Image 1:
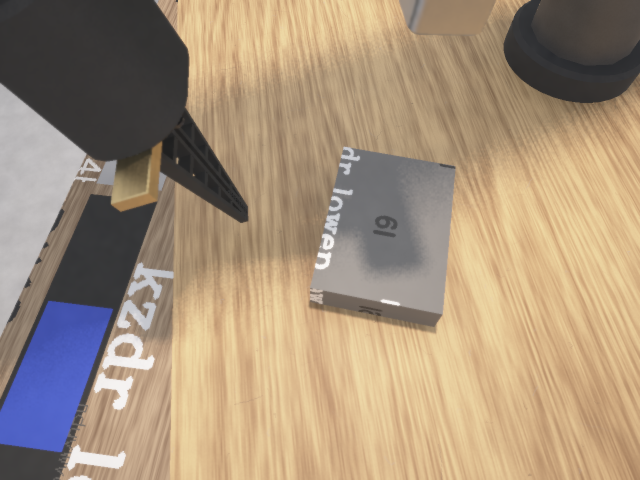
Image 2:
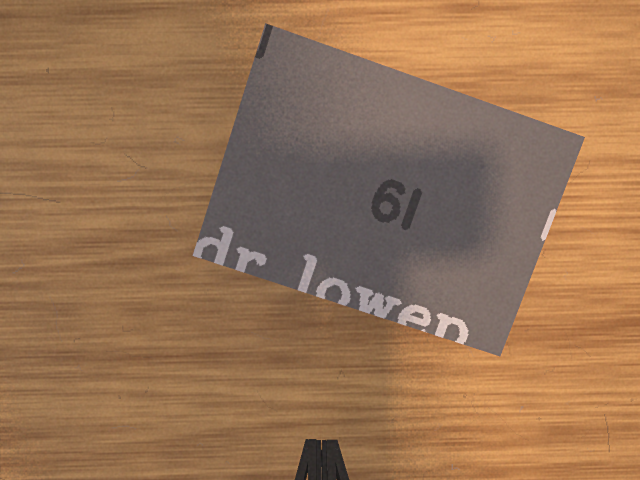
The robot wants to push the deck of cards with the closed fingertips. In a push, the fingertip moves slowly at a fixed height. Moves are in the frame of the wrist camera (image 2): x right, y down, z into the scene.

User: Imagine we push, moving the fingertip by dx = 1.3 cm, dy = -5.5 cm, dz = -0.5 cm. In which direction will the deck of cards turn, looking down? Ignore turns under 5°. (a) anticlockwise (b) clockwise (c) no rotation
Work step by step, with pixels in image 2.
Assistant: The push goes from (321, 444) to (367, 262).
In image 2, it goes mostly up.
The center of mass is at (382, 197).
The push's line passes through the center of mass.
Pushing up, through the center of mass, slides it with almost no turn.
Answer: c
